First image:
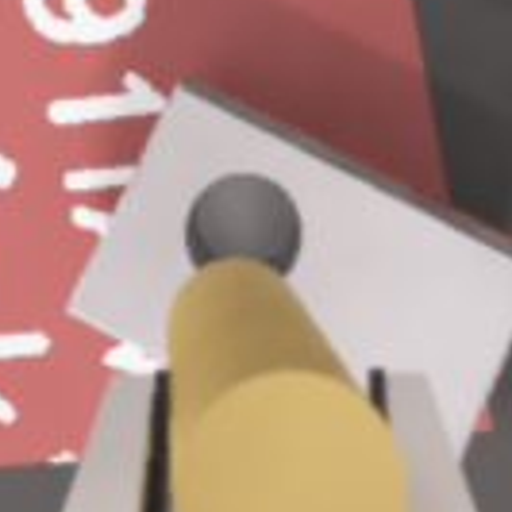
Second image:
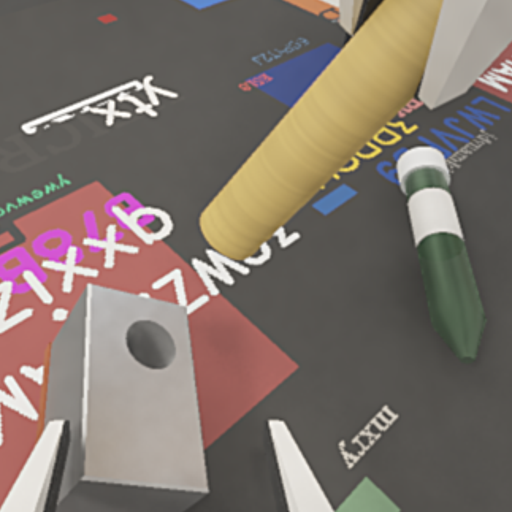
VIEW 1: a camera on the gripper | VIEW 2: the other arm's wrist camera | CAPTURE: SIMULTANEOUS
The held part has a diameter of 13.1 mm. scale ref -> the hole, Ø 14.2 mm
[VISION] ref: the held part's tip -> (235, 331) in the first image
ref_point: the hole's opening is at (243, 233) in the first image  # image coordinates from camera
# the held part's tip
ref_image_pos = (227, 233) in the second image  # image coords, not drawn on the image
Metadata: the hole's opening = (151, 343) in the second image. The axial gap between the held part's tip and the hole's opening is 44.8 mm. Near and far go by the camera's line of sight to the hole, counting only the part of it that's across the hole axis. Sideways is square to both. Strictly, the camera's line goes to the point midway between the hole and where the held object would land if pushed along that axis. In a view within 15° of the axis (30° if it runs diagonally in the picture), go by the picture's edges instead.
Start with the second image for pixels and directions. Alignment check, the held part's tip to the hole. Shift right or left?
right

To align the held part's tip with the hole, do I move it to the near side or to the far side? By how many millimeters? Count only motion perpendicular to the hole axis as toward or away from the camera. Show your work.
Tip at (227, 233), hole at (151, 343)
Gap along the axis ≈ 44.8 mm
Pushed straight in, it lands at (137, 347)
Its miss has a component of 11.2 px to the near side
Scale that way ≈ 3.11 px/mm
Offset = 11.2 / 3.11 = 3.6 mm
=> far side, 3.6 mm

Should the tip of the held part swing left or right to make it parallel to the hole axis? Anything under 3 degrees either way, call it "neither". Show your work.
Tip at (227, 233)
50 mm back along its center line: (416, 32)
If it were straight, that would be at (397, 17)
The difference has a component of 23.4 px right
At about 6.88 px/mm, that's 23.4 / 6.88 = 3.4 mm
Its tail end leans asin(3.4 / 50) = 4° that way, so its tip points left
=> right
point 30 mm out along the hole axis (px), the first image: (239, 265)
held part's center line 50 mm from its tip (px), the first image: (271, 439)
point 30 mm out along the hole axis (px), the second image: (207, 274)
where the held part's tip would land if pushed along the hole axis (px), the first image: (243, 270)

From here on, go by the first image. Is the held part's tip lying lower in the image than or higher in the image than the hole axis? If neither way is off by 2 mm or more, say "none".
lower

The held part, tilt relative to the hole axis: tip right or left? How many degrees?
left, 4 degrees

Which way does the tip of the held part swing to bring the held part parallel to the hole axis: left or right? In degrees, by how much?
right, 4 degrees

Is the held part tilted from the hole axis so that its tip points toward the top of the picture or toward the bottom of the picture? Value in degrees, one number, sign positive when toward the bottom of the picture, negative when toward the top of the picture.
+1
